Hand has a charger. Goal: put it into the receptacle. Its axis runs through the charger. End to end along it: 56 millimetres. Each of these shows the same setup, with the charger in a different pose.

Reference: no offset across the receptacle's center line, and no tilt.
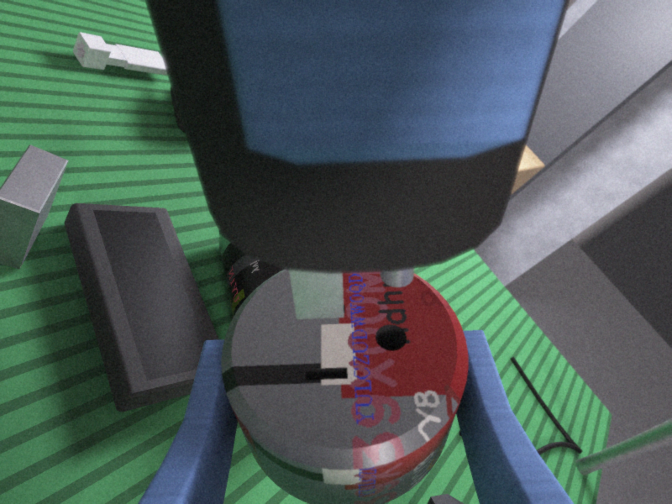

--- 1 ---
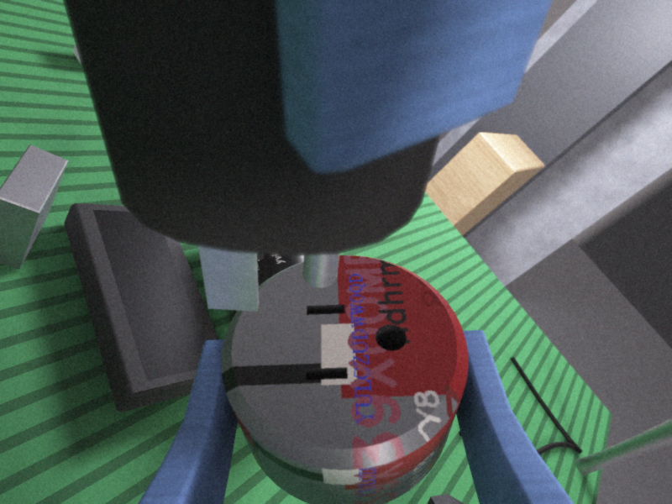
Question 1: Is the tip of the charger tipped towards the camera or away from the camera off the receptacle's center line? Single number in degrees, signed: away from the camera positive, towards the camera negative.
-2.1

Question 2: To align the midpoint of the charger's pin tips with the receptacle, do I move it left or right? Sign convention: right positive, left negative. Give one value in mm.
+11

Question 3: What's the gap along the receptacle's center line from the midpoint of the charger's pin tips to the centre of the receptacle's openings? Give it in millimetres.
17 mm

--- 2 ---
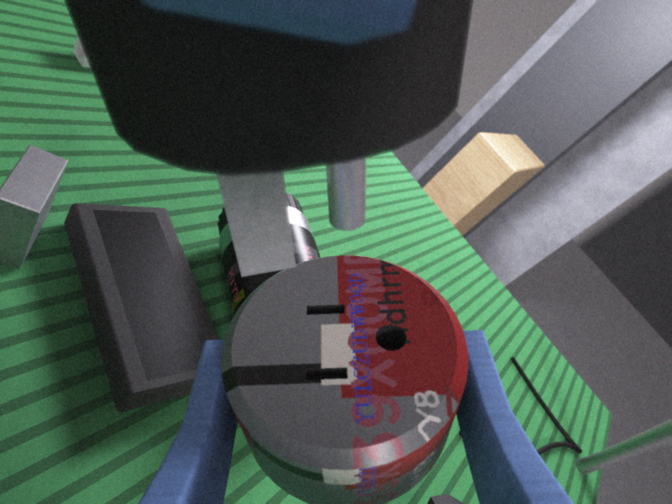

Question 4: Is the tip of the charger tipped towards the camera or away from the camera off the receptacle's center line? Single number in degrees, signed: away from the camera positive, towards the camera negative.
-3.8

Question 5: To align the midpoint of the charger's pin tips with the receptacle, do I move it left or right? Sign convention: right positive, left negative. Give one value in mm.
+7

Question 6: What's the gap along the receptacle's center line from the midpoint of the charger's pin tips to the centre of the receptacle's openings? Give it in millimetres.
26 mm

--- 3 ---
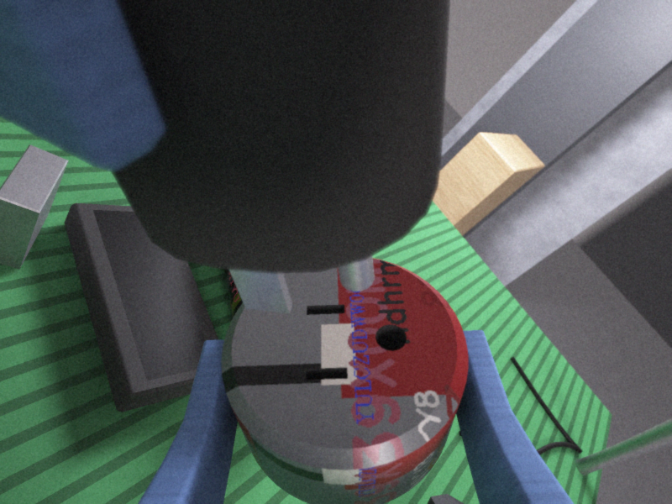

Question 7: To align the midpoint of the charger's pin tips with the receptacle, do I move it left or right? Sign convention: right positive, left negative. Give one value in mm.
+6

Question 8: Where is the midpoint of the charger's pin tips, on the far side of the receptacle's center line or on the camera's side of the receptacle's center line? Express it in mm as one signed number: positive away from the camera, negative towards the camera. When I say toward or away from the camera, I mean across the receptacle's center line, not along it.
0

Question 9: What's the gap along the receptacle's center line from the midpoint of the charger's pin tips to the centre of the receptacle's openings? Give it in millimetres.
17 mm

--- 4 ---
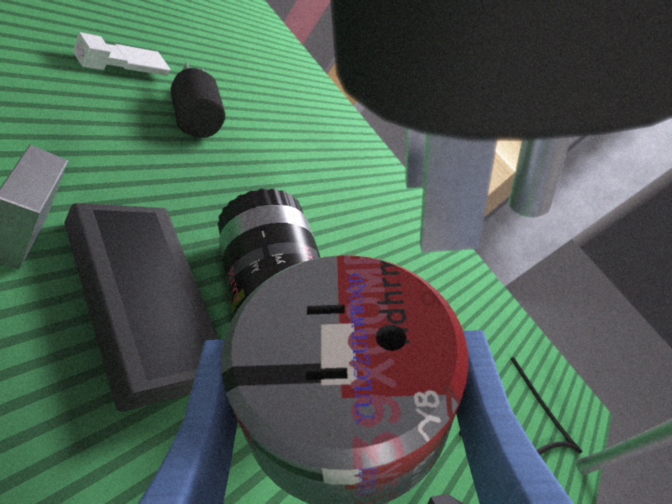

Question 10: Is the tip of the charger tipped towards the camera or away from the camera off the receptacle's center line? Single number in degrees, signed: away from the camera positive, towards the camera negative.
-2.9

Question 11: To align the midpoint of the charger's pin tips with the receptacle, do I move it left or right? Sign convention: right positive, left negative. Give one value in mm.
-15

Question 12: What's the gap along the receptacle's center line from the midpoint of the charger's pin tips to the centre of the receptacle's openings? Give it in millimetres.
28 mm

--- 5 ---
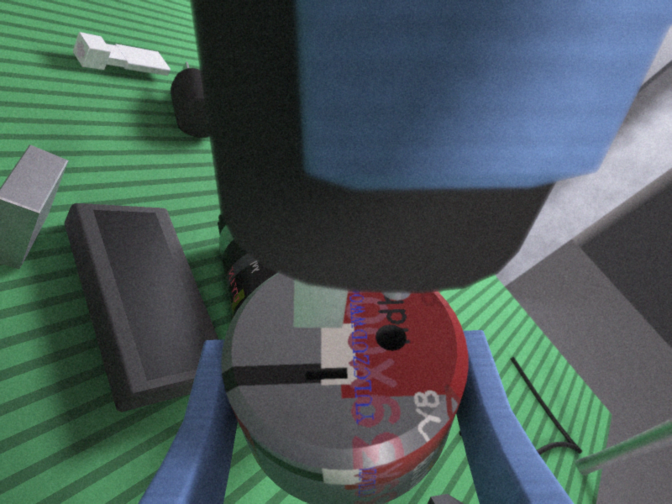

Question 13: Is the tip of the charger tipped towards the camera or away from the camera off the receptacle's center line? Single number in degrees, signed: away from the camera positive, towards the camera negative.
+0.8

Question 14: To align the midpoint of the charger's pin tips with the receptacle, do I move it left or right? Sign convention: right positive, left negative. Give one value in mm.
0

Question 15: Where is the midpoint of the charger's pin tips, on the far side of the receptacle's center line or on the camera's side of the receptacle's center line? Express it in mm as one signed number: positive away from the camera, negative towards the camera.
-2

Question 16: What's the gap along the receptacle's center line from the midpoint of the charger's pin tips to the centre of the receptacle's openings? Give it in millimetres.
16 mm

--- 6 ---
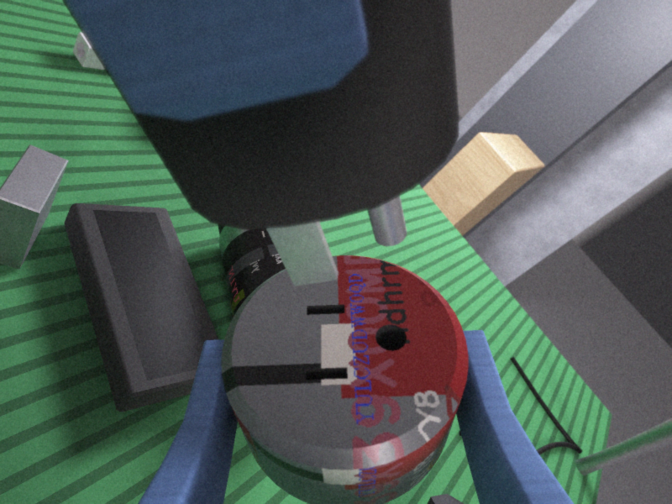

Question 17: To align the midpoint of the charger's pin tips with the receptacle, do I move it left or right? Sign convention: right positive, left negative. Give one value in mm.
+1

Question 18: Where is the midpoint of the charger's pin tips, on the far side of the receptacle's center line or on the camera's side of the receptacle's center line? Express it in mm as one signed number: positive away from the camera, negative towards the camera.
+5

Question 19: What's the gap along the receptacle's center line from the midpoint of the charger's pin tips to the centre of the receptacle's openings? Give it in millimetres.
18 mm

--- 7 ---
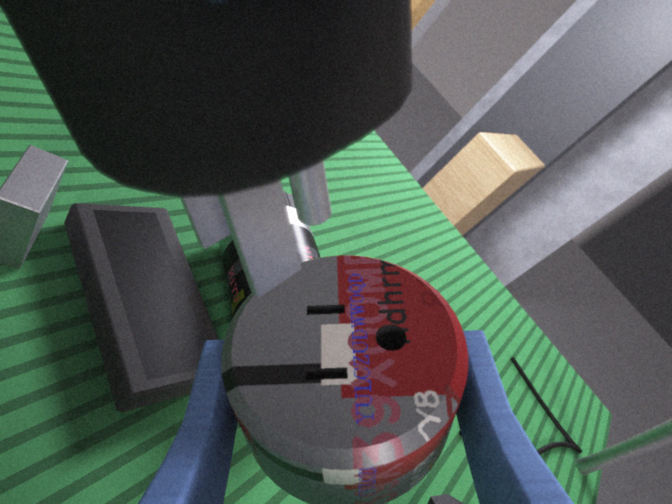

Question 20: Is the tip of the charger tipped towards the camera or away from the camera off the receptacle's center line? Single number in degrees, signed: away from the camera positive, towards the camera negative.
-4.4

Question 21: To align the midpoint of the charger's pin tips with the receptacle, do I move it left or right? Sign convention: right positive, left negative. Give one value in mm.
+10

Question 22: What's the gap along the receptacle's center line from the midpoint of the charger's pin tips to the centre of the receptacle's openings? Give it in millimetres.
24 mm
